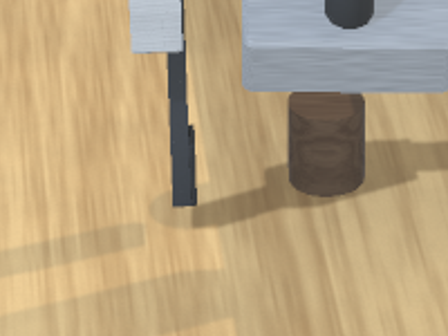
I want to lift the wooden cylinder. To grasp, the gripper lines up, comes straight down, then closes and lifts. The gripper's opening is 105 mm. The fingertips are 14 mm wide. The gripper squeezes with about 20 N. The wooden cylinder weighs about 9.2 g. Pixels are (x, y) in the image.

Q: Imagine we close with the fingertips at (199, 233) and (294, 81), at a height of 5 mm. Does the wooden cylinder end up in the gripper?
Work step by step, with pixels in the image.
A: Way in: clear.
Between the pads: nothing. They close 8 mm to the side of it.
Answer: No.
